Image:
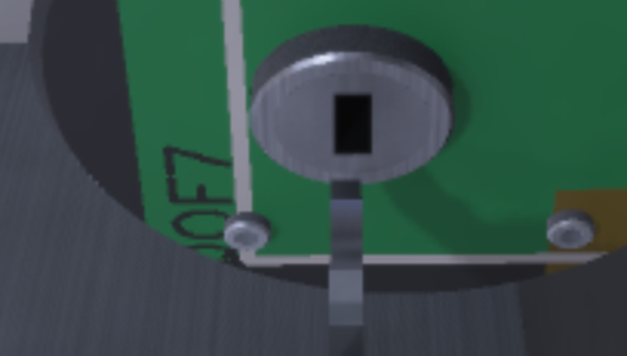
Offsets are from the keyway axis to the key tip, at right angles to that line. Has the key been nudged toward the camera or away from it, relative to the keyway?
Away from it

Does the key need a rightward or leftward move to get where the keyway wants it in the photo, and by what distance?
Rightward, 1 mm

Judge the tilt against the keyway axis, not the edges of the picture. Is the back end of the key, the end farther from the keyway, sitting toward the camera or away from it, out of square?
Toward the camera

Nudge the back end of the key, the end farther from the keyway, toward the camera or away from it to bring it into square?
Away from it

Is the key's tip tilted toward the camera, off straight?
No.
